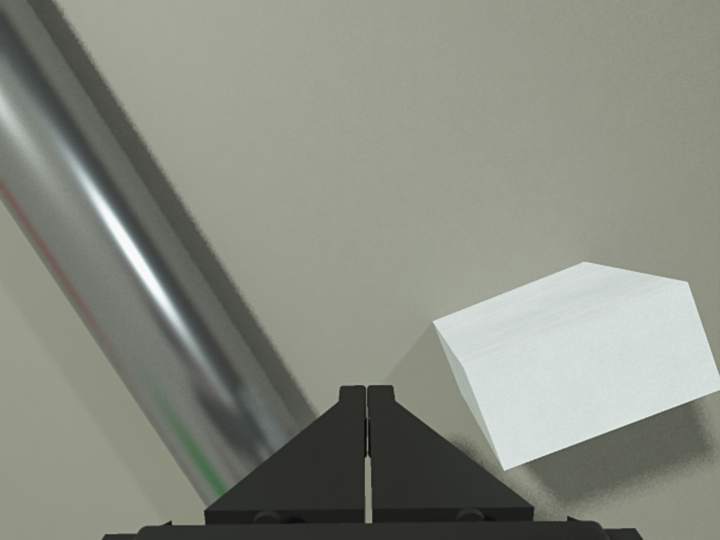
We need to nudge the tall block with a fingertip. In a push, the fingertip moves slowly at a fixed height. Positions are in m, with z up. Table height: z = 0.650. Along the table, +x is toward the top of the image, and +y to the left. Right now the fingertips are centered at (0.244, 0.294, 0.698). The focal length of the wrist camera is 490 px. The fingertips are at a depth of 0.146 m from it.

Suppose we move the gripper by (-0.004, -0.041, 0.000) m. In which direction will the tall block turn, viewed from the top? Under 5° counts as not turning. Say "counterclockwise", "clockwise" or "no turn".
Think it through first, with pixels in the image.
The push goes from (366, 403) to (505, 417).
In the image, it goes mostly right.
The center of mass is at (551, 348). Projected to the push's height, it's at (574, 364).
The push's line passes below the center of mass.
Pushing right, below the center of mass, turns it counterclockwise.
Answer: counterclockwise
